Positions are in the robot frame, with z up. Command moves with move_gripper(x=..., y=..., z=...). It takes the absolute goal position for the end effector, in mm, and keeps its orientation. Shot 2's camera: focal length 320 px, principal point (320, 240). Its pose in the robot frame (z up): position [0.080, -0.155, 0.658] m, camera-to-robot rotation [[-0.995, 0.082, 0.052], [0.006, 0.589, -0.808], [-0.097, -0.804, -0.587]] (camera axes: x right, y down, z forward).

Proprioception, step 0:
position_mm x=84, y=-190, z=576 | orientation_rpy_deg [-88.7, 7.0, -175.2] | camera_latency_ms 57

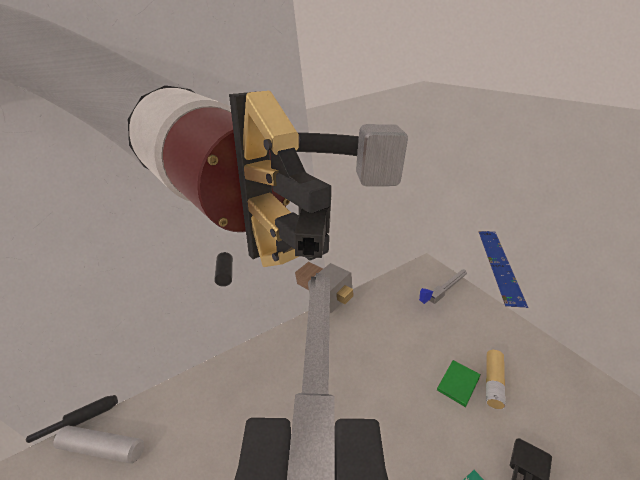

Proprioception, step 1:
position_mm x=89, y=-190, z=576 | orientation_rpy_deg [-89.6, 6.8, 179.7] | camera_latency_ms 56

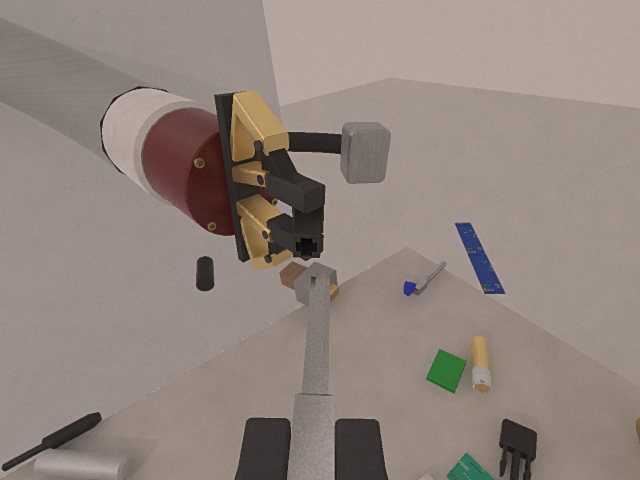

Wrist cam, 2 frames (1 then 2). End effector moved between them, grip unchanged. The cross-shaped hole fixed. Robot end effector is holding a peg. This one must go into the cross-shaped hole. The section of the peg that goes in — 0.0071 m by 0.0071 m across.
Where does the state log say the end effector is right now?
x=89, y=-190, z=576

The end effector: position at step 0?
x=84, y=-190, z=576

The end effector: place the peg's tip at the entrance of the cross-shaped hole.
move_gripper(x=93, y=-198, z=586)

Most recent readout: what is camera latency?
56 ms
